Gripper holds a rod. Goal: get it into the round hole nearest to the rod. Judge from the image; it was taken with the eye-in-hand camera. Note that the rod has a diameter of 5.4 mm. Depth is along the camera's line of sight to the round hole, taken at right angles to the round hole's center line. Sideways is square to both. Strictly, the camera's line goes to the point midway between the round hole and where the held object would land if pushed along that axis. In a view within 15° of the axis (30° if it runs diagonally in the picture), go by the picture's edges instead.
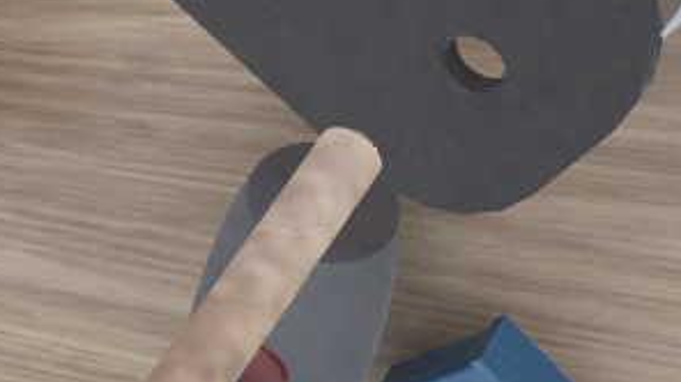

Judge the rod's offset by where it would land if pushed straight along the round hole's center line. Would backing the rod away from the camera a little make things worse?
Yes

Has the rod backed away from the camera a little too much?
Yes

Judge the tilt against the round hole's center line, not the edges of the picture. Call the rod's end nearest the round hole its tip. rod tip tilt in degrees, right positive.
-6

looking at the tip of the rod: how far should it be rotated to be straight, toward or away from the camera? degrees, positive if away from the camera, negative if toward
+7°

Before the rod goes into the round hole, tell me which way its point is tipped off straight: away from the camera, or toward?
Toward

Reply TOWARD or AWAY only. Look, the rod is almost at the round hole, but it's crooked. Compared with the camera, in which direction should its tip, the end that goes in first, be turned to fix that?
AWAY

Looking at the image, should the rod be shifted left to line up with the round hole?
No
